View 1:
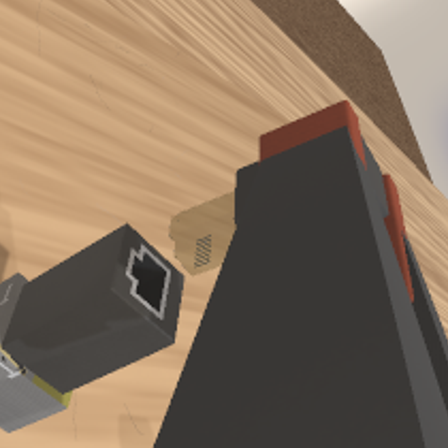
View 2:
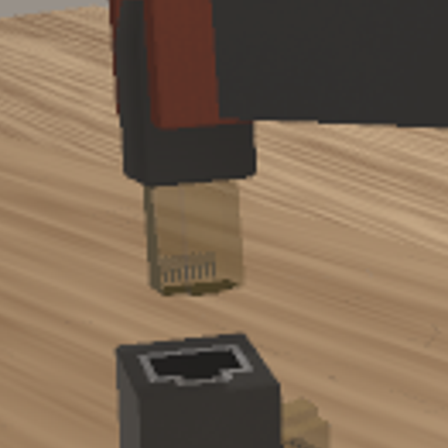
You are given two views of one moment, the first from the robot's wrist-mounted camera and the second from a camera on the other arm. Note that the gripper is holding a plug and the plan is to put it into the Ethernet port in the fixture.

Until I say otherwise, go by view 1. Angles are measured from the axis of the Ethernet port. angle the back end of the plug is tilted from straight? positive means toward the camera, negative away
-4°

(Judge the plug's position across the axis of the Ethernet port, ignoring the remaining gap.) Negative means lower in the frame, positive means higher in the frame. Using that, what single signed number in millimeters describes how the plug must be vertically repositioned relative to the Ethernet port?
-3.4 mm

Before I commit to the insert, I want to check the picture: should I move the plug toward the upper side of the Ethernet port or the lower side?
Move it toward the lower side in the picture.

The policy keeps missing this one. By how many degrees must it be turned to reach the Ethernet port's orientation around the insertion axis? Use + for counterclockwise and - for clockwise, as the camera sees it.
-5°

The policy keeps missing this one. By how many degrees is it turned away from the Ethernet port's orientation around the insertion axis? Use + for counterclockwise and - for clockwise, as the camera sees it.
5°

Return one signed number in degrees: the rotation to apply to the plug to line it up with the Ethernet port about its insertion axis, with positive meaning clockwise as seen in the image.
5

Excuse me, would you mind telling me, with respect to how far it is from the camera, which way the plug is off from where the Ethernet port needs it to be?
Too near the camera

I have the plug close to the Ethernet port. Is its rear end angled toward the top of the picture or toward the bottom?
Bottom

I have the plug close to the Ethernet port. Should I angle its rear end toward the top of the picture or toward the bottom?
Top

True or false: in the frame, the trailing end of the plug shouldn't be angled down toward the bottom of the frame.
True
